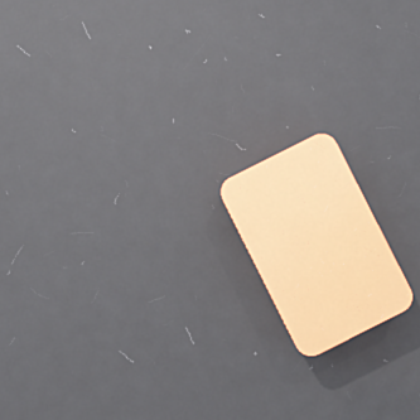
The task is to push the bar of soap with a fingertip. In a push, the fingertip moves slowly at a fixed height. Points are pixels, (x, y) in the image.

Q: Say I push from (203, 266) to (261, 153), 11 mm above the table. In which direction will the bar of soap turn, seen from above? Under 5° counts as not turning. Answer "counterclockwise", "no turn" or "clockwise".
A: clockwise
